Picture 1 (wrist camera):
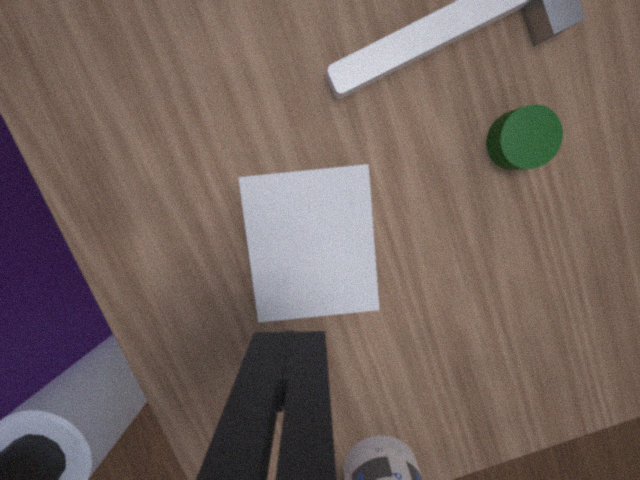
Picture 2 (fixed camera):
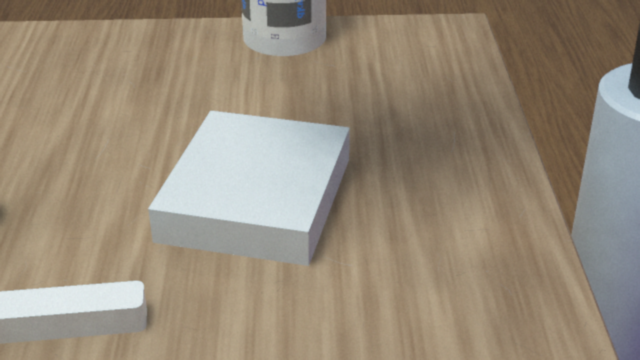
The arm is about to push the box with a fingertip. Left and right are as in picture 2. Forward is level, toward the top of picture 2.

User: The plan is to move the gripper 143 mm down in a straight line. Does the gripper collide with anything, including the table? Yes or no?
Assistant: Yes
